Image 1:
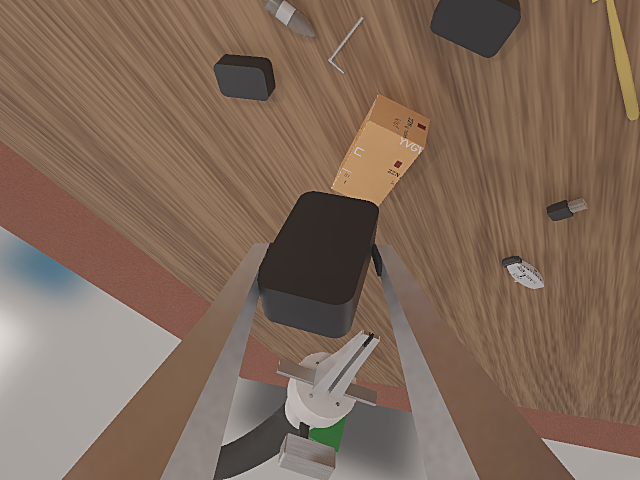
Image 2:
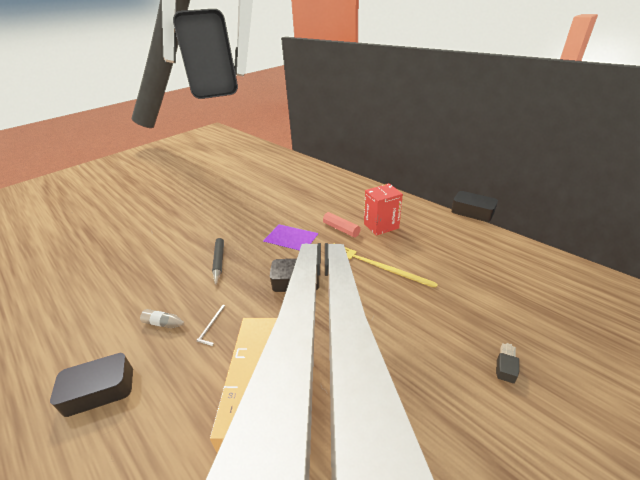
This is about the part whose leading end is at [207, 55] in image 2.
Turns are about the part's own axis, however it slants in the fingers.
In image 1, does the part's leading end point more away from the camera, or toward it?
Away
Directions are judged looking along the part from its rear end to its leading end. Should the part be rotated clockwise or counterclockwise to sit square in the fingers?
Counterclockwise
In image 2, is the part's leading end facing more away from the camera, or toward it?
Toward
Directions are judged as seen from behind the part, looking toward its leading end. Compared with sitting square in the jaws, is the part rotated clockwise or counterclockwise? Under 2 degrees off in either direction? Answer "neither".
Clockwise
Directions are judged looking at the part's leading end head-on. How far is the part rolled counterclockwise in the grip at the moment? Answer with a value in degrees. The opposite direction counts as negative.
+16.7
